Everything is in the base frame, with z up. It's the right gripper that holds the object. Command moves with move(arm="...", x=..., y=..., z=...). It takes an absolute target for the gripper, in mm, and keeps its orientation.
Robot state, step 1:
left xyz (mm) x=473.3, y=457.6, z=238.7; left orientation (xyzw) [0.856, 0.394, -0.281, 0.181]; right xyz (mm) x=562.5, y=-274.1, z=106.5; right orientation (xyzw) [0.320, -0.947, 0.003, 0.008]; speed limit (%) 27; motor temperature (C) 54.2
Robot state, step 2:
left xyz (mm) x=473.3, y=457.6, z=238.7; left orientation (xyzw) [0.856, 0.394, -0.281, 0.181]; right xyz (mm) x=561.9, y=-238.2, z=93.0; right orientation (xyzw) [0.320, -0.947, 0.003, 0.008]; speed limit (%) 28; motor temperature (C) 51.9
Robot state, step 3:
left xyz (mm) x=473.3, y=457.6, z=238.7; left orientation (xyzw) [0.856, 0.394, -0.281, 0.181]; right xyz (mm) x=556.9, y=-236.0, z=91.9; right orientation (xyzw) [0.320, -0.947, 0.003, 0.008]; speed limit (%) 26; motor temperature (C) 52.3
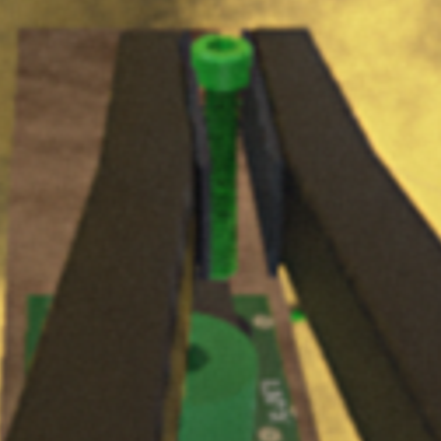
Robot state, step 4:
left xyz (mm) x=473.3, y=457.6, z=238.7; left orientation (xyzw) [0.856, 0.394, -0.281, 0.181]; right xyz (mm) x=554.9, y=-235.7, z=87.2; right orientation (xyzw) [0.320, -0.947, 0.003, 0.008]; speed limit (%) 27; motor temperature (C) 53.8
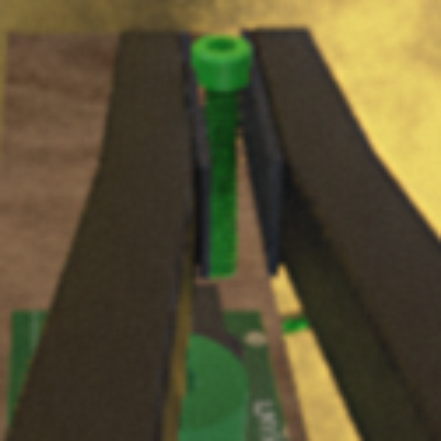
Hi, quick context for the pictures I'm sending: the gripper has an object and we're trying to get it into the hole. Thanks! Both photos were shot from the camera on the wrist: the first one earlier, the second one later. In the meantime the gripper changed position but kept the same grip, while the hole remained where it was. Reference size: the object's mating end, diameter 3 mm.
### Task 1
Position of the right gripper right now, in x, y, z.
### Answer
x=554.9, y=-235.7, z=87.2
